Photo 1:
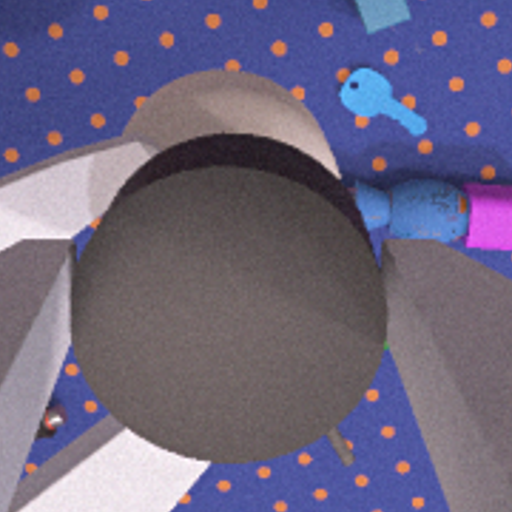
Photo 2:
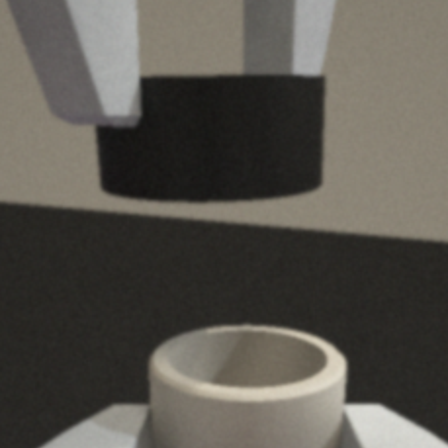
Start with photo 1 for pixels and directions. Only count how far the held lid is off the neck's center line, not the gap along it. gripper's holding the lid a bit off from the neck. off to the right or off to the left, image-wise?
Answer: to the right
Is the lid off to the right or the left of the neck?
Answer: It's off to the right.
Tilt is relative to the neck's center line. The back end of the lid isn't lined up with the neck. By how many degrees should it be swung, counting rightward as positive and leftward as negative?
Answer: +3°
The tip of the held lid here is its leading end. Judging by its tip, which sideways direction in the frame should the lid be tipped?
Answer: Left
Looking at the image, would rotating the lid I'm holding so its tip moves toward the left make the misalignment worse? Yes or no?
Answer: No
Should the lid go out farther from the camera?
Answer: Yes
